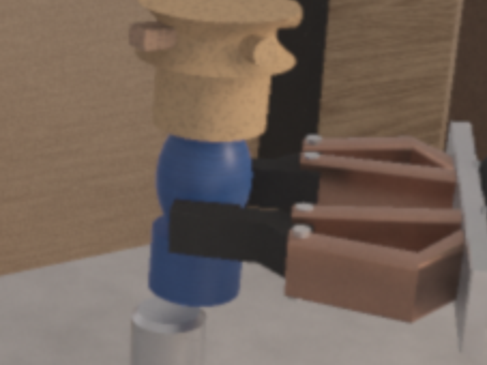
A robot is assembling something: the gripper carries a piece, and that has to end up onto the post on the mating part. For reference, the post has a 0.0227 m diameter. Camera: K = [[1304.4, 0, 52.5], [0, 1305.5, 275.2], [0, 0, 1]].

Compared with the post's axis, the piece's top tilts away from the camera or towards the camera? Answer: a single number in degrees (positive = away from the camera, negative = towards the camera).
1

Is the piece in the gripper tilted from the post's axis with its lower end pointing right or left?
Left

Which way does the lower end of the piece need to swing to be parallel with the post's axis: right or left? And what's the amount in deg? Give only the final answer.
Right, 2°
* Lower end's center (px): (193, 287)
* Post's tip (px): (168, 309)
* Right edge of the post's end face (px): (200, 311)
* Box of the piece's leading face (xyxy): [147, 268, 239, 307]
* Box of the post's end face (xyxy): [137, 295, 200, 324]
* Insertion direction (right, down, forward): [0.01, 0.90, 0.44]
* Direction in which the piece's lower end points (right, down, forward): [-0.04, 0.91, 0.42]
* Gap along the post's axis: 7.8 mm
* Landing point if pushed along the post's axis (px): (192, 311)
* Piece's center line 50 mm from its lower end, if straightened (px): (200, 126)
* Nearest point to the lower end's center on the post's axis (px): (169, 286)
